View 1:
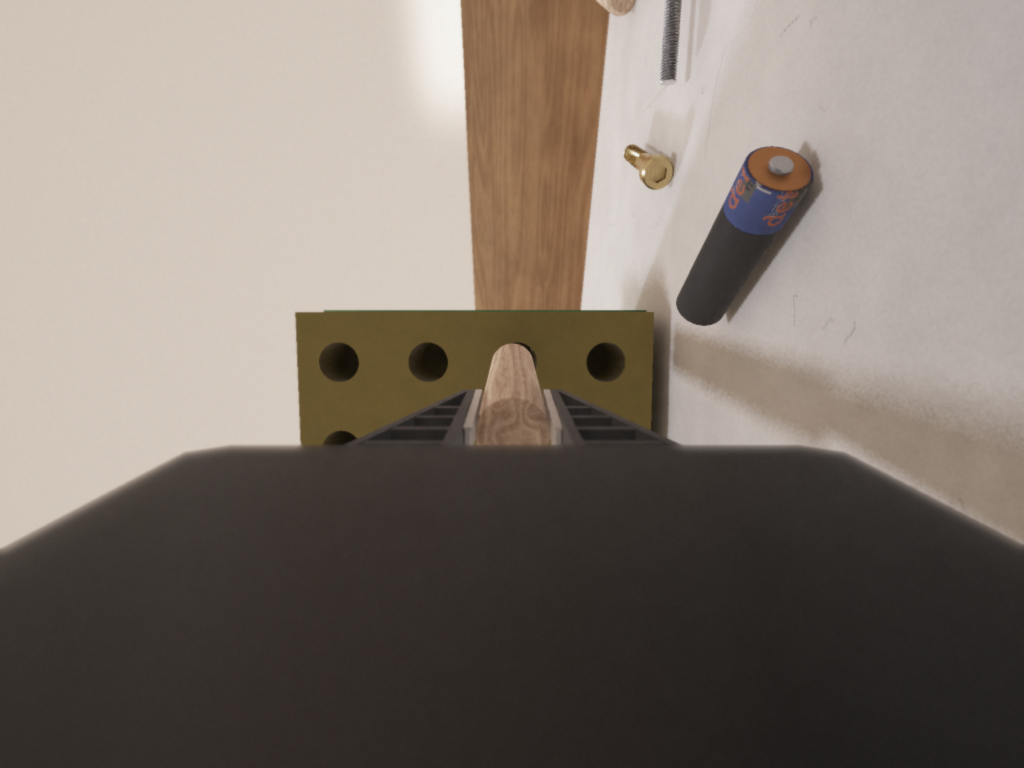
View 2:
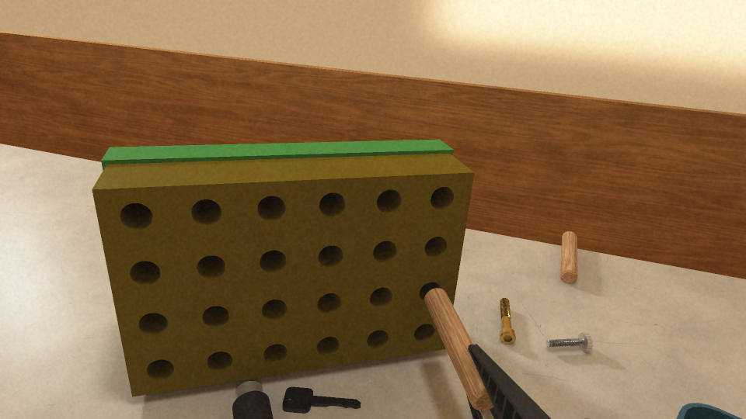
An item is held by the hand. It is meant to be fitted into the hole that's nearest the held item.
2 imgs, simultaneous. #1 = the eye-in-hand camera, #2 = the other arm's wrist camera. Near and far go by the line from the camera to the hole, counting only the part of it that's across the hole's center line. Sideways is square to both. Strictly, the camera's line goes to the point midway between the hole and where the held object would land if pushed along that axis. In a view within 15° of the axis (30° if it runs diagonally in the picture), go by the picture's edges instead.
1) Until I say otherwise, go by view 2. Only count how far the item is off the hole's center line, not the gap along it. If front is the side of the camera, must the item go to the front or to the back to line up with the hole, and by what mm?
To the back, 1.6 mm.
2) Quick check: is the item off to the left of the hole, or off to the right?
It's off to the right.
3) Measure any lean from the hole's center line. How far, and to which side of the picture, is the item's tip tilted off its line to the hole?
5° to the right
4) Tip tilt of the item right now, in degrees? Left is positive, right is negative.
-5°
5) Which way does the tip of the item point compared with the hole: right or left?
Right
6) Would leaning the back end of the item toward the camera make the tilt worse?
Yes
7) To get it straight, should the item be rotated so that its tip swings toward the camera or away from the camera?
Toward the camera
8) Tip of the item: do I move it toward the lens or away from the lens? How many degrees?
Toward the lens, 4°
